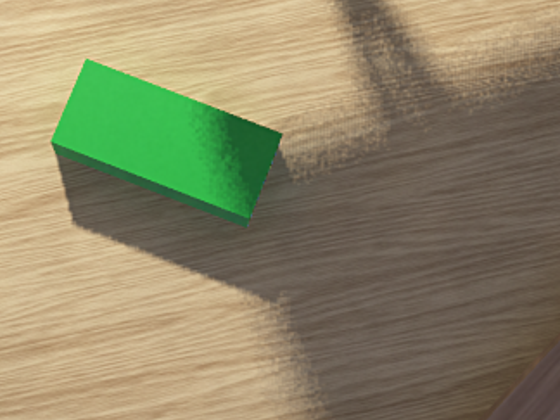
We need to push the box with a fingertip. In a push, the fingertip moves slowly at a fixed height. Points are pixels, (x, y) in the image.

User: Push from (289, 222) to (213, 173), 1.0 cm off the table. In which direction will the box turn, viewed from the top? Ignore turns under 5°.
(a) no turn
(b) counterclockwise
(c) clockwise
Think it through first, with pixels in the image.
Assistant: In the image, it goes mostly left.
The center of mass is at (166, 143).
The push's line passes through the center of mass.
Pushing left, through the center of mass, slides it with almost no turn.
Answer: a
